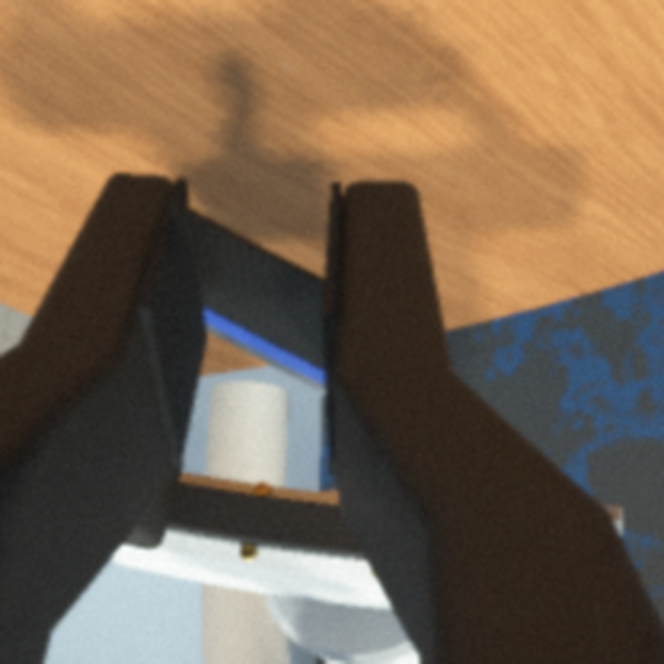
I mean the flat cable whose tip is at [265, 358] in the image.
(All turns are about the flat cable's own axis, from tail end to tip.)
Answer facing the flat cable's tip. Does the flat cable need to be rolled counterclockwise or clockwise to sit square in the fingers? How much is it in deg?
27 deg clockwise
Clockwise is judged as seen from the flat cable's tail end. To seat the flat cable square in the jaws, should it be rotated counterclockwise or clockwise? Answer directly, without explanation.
counterclockwise
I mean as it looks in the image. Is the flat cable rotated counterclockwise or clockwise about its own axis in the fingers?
clockwise
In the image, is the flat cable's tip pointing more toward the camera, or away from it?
away
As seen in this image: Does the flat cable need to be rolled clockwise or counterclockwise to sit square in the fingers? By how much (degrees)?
27 deg counterclockwise
